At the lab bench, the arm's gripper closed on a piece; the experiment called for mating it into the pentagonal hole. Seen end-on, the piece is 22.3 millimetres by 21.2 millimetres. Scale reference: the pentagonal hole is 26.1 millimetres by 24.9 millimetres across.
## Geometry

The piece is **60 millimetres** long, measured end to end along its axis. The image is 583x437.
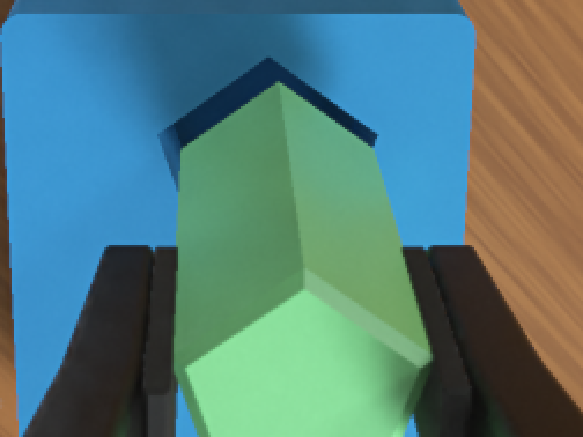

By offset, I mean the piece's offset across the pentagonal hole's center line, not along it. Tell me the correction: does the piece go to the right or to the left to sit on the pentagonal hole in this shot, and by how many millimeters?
To the left, 1.0 millimeters
